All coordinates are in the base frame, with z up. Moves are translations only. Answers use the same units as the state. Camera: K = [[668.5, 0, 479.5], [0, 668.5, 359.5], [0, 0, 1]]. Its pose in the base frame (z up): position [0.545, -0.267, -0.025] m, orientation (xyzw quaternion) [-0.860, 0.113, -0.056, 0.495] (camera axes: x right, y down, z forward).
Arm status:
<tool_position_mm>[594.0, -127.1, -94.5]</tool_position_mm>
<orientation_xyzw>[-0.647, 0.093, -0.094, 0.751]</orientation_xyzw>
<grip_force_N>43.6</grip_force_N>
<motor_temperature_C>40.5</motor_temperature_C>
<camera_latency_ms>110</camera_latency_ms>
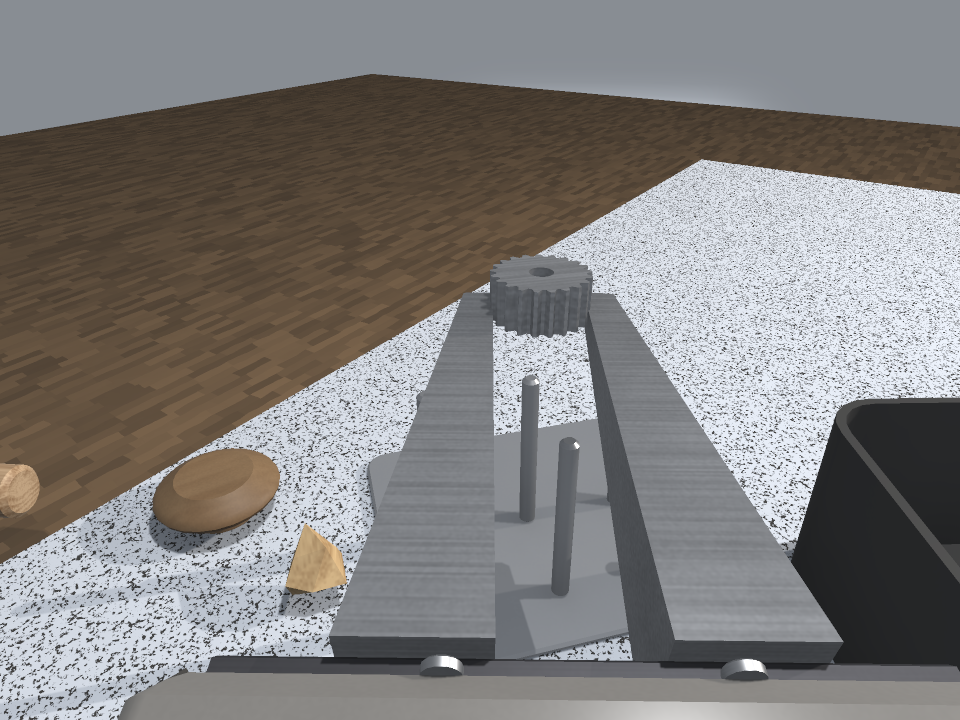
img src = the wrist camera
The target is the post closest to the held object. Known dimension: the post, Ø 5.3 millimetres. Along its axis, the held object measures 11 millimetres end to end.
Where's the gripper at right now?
[594.0, -127.1, -94.5]
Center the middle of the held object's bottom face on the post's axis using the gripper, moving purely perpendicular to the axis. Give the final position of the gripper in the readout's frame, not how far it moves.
[601.4, -132.5, -94.5]
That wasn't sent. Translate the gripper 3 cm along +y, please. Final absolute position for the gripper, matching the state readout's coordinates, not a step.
[594.0, -97.1, -94.5]
